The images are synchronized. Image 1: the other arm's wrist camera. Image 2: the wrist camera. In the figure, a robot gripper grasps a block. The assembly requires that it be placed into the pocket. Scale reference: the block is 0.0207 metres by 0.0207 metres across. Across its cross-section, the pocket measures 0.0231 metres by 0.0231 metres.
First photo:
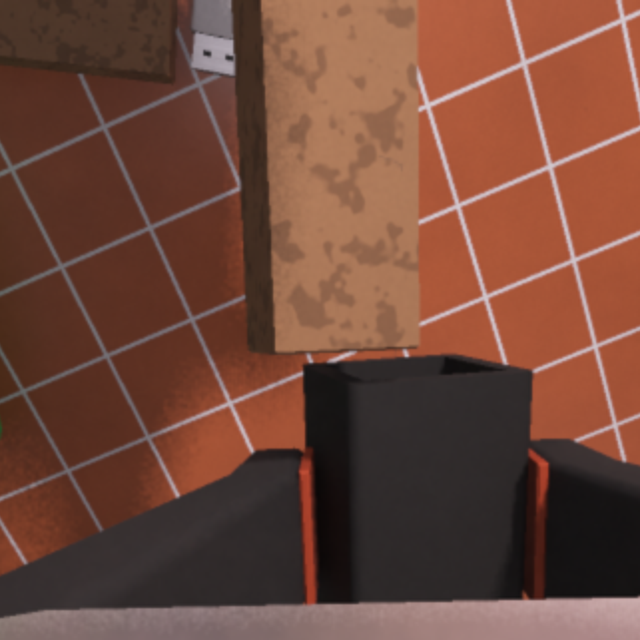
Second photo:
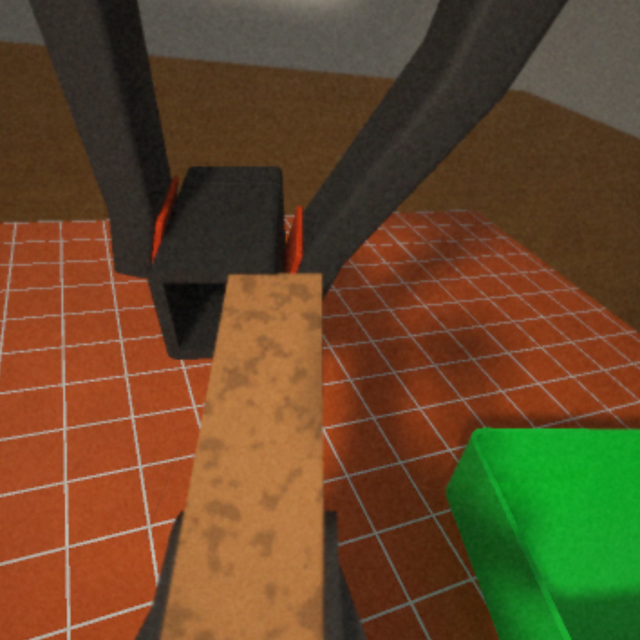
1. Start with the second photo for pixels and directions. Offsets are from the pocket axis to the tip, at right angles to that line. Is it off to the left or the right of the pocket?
right

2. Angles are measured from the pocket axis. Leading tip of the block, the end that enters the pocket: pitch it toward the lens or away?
Away

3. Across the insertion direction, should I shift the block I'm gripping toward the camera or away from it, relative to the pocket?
I should shift it away from the camera.
